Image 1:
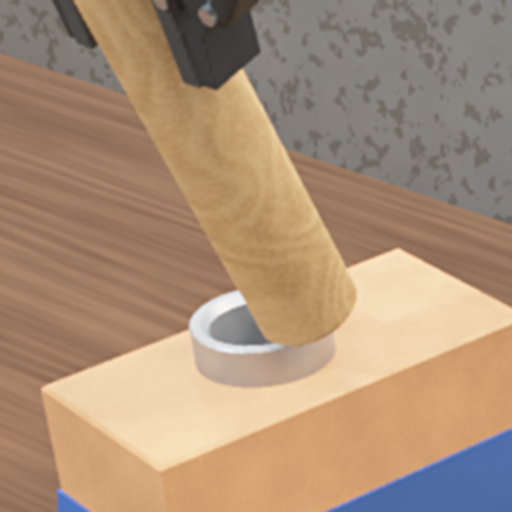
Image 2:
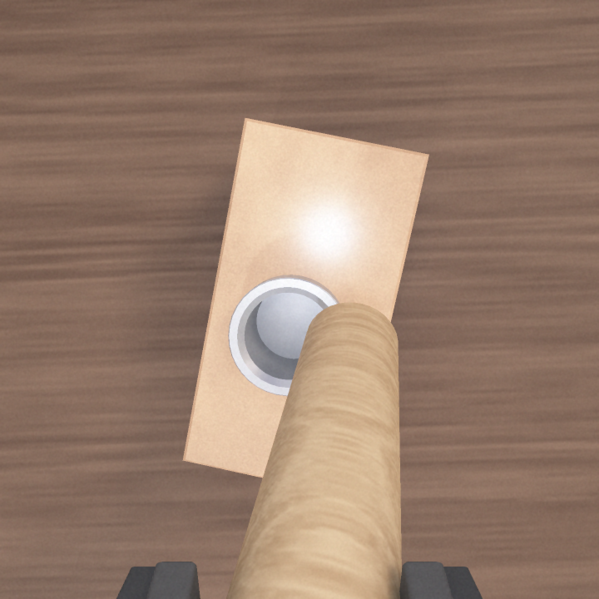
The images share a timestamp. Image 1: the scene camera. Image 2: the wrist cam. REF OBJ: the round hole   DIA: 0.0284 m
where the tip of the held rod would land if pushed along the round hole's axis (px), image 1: (315, 335)
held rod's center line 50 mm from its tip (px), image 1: (230, 165)
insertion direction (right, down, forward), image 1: [0.04, 0.81, 0.58]
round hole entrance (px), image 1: (260, 317)
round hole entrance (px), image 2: (287, 337)
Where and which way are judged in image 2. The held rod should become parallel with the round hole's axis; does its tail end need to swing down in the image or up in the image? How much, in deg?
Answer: up, 18.4°
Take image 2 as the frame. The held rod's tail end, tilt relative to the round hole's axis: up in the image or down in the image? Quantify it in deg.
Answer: down, 18.4°
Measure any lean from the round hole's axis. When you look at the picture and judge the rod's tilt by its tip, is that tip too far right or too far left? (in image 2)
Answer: The tip is too far right.
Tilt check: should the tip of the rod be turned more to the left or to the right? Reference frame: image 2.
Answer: left
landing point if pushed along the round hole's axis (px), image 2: (350, 336)
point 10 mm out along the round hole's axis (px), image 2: (285, 344)
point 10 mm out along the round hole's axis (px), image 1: (255, 284)
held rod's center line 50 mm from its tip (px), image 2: (335, 454)
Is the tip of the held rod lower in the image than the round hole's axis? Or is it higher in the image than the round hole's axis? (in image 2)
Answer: higher
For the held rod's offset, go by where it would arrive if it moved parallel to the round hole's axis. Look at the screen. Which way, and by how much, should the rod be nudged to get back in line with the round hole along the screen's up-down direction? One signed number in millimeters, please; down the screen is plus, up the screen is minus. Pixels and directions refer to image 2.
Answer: +0.7 mm
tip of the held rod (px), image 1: (312, 315)
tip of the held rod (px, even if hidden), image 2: (351, 340)
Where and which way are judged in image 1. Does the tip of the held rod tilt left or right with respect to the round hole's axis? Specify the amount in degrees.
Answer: right, 17.8°
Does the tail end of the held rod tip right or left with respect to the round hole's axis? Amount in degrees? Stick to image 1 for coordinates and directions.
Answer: left, 17.8°
